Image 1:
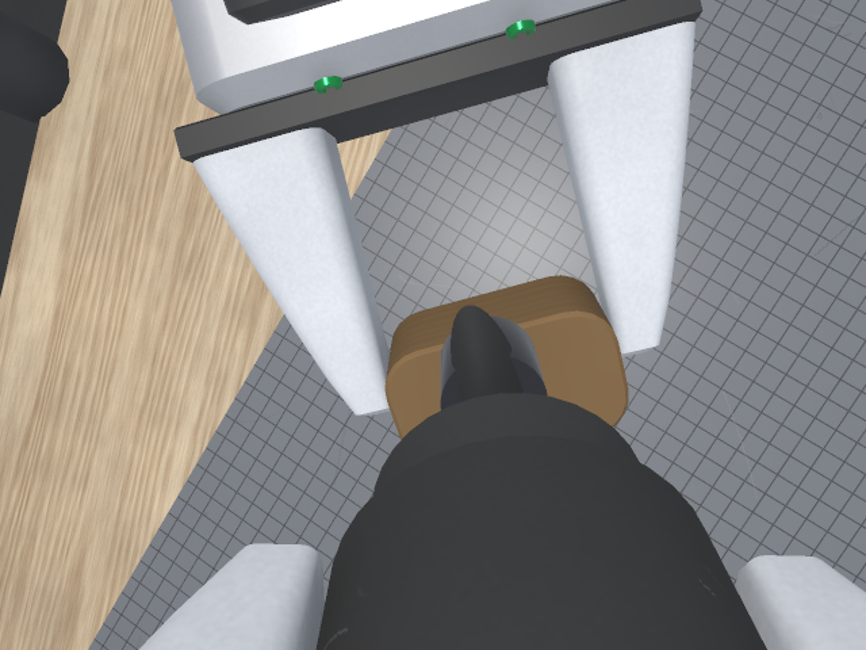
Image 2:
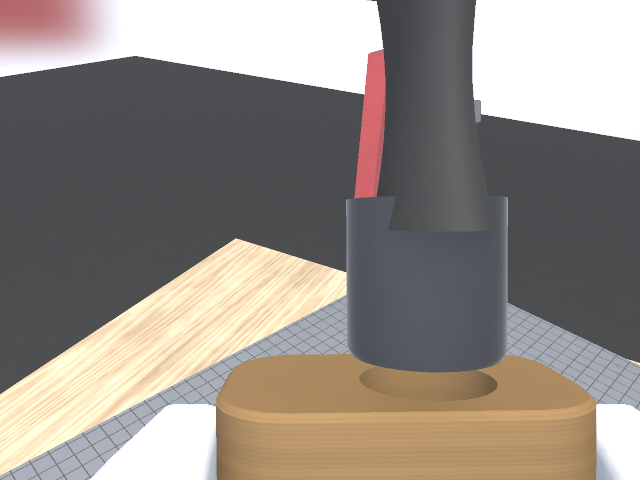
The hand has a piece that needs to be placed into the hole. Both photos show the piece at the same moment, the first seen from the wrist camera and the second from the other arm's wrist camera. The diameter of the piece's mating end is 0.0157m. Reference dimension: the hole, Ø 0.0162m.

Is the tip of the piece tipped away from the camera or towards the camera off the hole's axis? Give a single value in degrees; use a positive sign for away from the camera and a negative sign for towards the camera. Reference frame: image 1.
0
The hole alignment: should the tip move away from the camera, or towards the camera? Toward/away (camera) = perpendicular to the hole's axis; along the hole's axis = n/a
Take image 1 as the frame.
away
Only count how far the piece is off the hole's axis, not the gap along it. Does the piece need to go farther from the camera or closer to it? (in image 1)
Farther from the camera, by 10 mm.
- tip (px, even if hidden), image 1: (487, 358)
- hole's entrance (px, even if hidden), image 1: (487, 397)
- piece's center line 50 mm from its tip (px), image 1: (517, 569)
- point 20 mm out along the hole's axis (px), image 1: (495, 460)
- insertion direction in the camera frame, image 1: [0.01, -0.39, 0.92]
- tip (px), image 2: (424, 352)
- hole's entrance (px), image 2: (426, 379)
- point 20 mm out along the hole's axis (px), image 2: (426, 211)
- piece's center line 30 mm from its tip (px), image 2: (424, 51)
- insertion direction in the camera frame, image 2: [0.01, 1.00, 0.03]
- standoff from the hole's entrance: 6 mm
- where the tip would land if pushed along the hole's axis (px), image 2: (424, 408)
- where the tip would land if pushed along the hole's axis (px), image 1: (485, 343)
